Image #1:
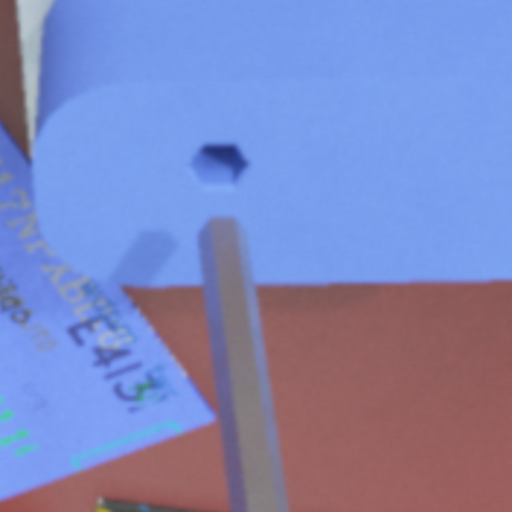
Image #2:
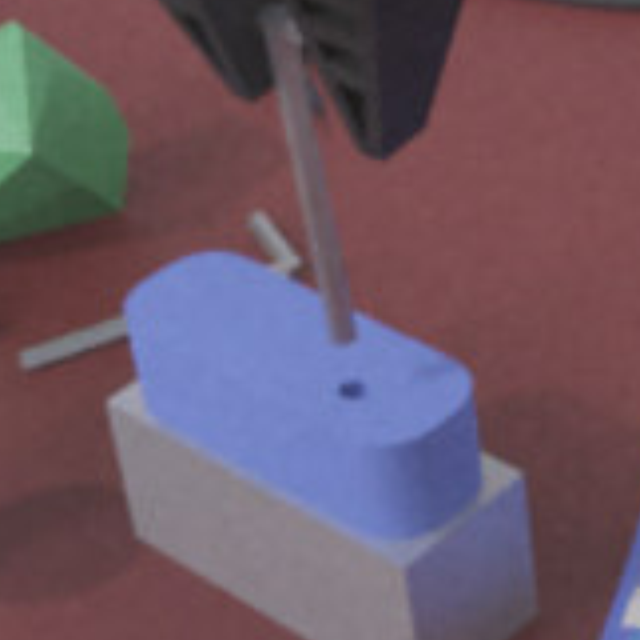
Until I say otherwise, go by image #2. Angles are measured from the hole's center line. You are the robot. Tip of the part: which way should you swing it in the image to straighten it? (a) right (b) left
b

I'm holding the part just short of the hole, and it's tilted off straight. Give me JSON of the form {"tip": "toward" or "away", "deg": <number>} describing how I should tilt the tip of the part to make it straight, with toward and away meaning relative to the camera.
{"tip": "away", "deg": 2}

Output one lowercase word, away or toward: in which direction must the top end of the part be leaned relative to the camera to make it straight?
toward

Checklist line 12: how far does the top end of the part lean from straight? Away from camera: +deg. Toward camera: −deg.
2°
